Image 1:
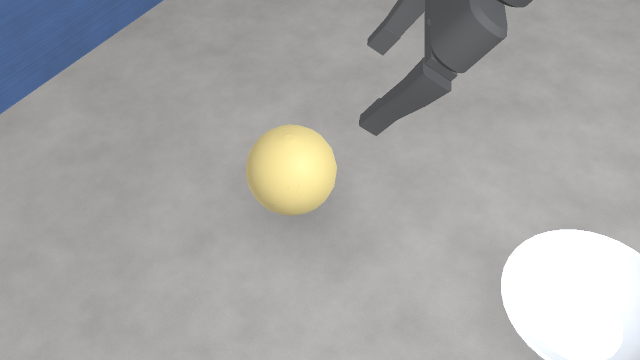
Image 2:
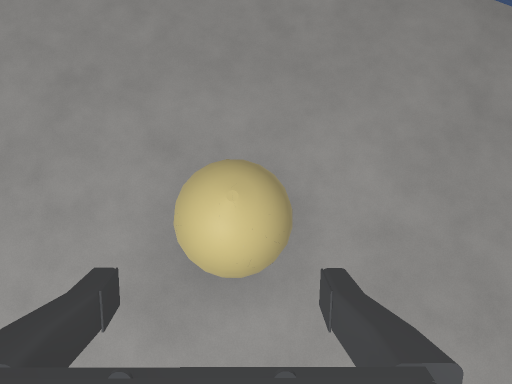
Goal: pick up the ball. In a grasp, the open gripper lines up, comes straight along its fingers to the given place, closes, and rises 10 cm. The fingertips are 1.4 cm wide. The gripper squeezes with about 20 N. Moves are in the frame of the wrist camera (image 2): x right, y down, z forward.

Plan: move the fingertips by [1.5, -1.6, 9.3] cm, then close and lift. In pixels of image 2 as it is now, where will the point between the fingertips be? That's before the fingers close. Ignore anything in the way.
[259, 223]

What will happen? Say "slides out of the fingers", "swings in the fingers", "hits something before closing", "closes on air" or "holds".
hits something before closing
